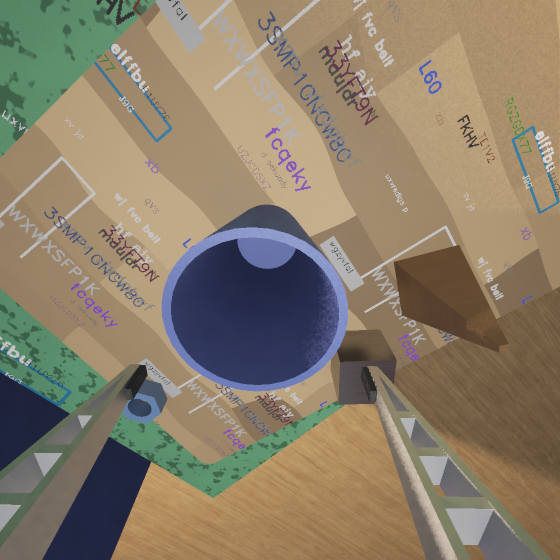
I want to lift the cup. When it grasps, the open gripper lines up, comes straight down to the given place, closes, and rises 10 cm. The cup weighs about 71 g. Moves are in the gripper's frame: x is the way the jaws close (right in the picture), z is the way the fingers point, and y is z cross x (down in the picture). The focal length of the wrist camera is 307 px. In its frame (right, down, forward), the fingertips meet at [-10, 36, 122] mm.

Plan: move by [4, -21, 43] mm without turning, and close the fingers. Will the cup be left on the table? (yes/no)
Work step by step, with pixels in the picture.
Open fingertips: [183, 279] and [353, 280]
Their height above the table: 75 mm
Way in: clear.
The fingers overlap it by 40 mm from their tips.
Width at the pads: 65 mm
Once gripped, the pads press on it head-on.
Weight: about 71 g
Center of mass: [263, 265], 2 mm horizontally from the middle of where it's gripped
The pads can hold that.
Answer: no
